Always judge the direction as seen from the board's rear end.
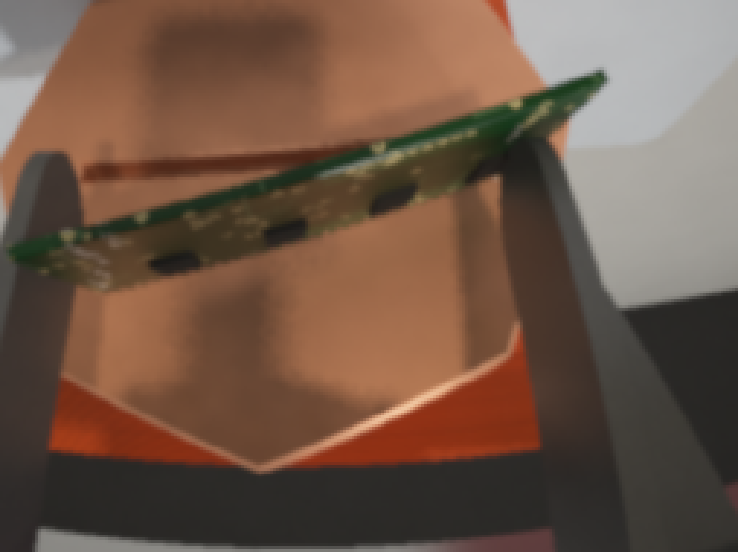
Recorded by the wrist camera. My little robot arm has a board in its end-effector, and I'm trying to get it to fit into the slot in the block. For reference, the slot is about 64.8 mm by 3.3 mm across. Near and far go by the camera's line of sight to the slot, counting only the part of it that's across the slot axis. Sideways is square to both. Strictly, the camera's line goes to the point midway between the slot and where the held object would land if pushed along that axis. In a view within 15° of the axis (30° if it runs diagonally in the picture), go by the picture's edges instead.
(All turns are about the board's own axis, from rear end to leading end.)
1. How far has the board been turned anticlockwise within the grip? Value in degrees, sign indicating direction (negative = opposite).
15.4
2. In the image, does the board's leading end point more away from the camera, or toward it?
Away
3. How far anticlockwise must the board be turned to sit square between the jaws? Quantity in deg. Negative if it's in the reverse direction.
-15.4
